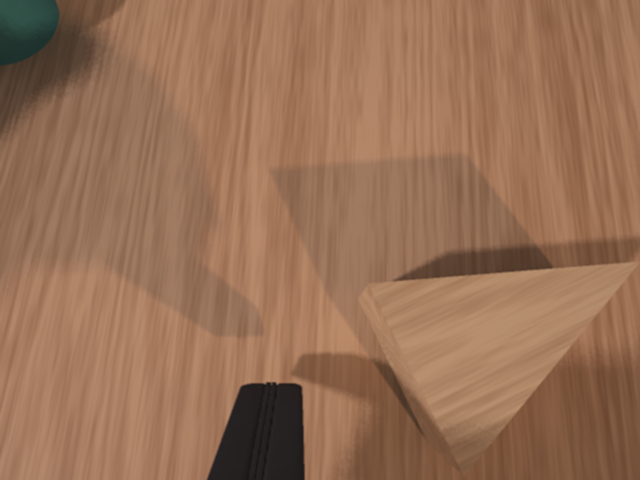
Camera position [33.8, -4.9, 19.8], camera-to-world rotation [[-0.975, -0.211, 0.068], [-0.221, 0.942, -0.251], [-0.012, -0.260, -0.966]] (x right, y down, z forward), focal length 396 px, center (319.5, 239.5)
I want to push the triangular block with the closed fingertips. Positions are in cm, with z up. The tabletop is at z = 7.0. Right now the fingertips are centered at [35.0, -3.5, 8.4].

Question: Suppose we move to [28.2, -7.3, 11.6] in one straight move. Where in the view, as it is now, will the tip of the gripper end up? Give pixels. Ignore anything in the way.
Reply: [621, 290]

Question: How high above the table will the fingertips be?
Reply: 4.6 cm

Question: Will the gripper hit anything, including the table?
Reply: Yes.
